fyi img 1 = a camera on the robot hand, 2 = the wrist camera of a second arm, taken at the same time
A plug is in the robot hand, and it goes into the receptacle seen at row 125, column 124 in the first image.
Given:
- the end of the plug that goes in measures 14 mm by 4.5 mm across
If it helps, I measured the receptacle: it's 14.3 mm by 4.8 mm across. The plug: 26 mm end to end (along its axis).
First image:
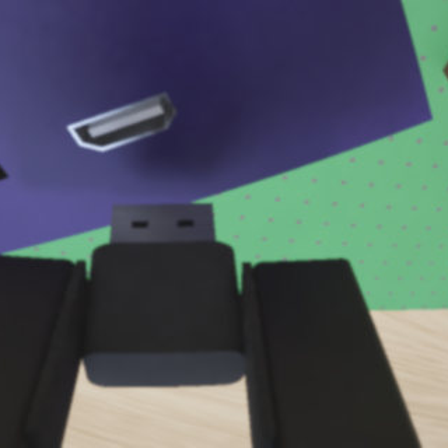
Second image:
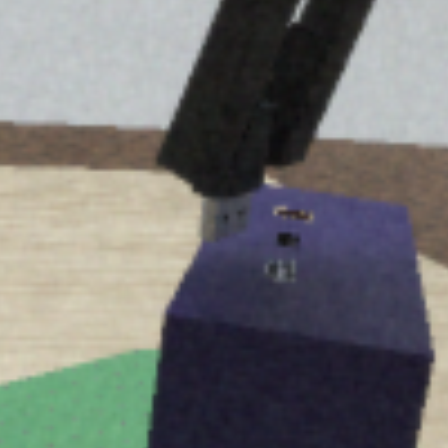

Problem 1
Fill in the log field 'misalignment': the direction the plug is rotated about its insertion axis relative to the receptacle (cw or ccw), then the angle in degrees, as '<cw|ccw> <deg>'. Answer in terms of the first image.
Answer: cw 24
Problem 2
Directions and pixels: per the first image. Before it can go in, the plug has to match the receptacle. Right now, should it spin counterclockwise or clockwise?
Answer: counterclockwise
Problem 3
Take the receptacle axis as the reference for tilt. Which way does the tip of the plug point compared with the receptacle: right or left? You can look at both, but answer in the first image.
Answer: Left
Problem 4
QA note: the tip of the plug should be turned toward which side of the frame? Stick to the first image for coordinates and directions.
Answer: Right
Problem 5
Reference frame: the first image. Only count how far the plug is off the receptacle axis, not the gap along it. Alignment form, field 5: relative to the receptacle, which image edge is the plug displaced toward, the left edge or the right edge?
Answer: Right edge
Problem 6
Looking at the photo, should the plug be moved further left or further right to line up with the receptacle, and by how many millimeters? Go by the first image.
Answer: Further left, 6.5 mm
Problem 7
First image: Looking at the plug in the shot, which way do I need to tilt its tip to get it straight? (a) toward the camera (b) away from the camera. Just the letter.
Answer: a
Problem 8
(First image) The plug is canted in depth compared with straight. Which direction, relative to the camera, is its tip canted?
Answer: Away from the camera
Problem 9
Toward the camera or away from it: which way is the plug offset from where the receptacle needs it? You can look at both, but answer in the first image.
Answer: Away
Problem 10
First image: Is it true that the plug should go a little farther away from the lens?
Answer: No
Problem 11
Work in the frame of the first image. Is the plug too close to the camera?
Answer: No.
